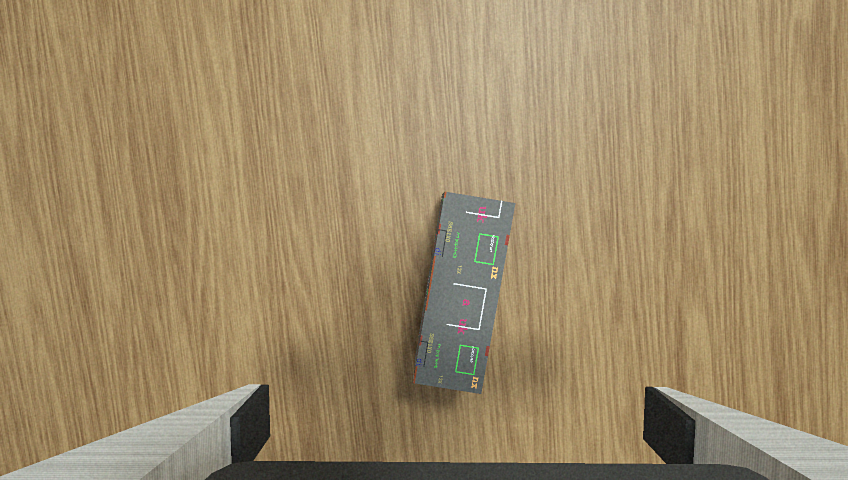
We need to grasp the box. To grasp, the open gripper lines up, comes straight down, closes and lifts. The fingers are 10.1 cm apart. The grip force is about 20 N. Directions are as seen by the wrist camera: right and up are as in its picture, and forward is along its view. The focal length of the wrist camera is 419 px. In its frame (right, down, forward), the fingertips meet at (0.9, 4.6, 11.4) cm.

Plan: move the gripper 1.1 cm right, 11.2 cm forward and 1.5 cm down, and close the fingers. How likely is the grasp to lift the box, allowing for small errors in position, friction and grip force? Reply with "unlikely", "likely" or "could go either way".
likely

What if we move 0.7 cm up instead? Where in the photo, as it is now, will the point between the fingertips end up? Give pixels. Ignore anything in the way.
(456, 383)

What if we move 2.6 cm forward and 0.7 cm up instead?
(450, 357)

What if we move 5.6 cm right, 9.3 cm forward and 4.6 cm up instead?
(556, 240)

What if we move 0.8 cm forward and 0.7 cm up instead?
(453, 375)

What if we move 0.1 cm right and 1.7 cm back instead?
(464, 441)

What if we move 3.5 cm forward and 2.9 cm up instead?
(448, 289)
